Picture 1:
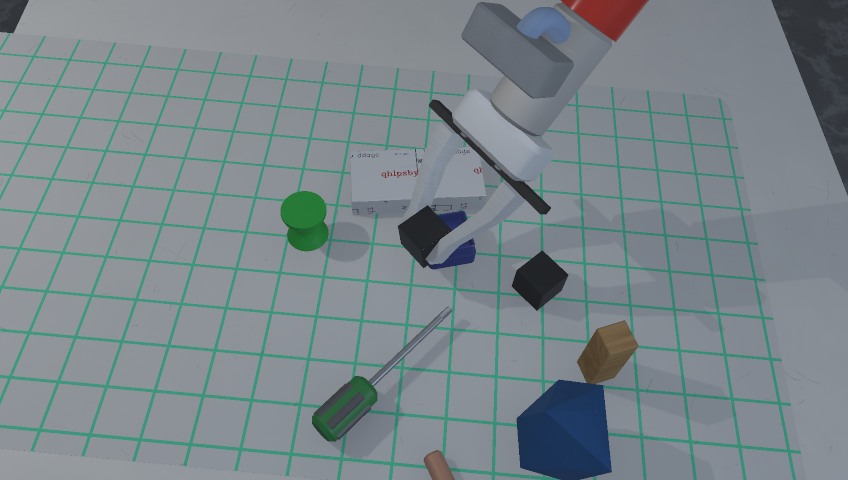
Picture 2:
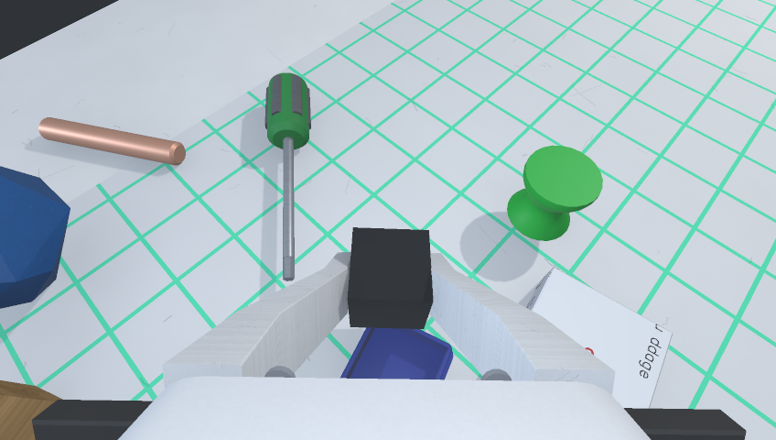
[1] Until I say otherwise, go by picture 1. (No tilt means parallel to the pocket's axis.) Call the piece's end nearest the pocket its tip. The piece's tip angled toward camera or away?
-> away
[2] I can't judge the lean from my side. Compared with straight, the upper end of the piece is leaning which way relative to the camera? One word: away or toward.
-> toward
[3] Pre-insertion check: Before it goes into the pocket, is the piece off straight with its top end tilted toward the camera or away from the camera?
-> Its top end is tilted 2° toward the camera.
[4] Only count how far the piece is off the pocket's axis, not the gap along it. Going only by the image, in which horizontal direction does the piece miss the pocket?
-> Leftward
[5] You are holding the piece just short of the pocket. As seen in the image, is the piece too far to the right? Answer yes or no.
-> No
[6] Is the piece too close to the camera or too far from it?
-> Too close
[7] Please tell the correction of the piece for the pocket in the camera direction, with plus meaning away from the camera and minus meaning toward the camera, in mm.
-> +20 mm
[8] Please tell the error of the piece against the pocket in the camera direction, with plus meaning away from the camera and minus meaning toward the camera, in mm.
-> -20 mm
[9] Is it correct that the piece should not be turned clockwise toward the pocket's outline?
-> No
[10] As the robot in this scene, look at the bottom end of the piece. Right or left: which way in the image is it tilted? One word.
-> right
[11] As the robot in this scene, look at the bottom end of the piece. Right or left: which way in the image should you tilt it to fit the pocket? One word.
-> left
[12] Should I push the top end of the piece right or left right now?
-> Right
